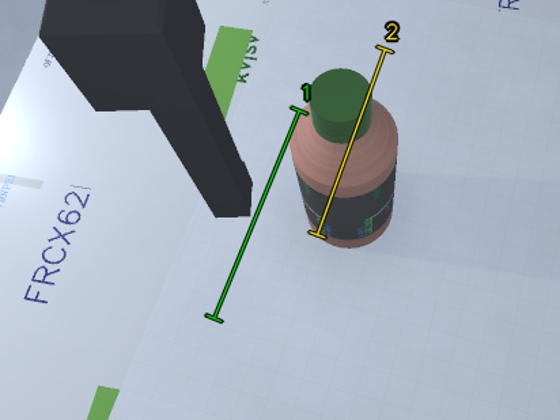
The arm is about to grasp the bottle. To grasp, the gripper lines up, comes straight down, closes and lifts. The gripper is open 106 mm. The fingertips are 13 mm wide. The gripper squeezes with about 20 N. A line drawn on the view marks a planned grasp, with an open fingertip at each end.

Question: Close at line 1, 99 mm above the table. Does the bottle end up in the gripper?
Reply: No.
